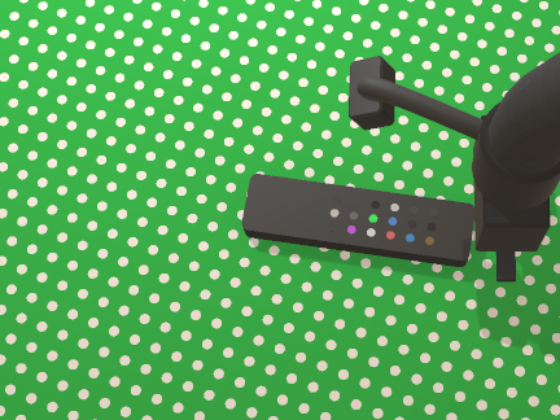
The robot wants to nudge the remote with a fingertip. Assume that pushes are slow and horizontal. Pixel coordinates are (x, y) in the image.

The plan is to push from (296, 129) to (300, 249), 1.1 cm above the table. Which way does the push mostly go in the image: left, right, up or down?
down

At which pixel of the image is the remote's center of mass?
(358, 220)

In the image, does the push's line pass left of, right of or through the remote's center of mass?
Left of it

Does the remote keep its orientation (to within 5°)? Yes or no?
No
